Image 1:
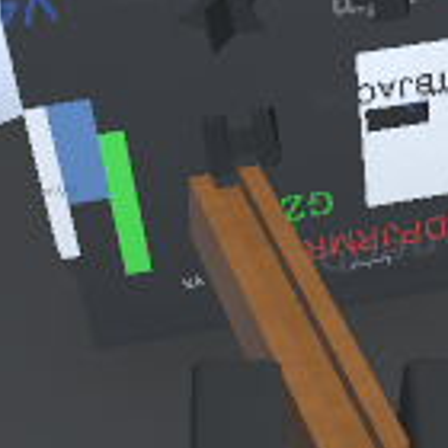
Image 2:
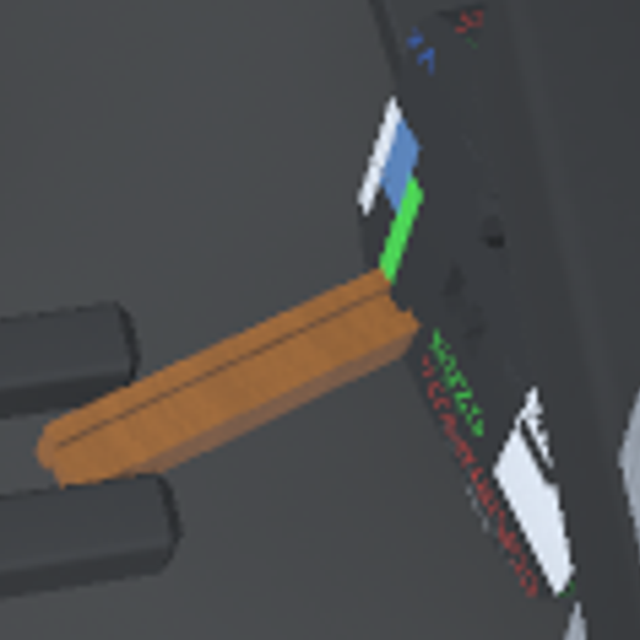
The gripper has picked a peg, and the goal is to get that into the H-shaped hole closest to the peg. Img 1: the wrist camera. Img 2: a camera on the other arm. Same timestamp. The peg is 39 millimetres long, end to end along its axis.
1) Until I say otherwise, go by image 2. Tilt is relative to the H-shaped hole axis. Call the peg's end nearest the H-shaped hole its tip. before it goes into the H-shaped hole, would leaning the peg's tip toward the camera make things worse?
no

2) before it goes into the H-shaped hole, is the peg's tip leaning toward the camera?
no

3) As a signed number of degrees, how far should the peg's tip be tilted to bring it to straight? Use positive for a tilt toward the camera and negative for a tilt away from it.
+4°

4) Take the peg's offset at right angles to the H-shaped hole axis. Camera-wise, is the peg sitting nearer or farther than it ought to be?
farther

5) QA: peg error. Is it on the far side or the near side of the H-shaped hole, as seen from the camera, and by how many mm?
Far side, 3.1 mm

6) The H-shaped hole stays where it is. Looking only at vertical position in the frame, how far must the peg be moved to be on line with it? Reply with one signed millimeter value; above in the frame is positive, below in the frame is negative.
-1.8 mm

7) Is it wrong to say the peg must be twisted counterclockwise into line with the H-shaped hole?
No

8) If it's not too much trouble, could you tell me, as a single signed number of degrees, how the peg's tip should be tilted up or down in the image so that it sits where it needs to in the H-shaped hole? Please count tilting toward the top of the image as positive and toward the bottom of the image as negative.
-9°

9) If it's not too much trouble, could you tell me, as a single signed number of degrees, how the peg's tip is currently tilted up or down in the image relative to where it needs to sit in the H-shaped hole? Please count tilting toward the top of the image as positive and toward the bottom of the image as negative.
+9°
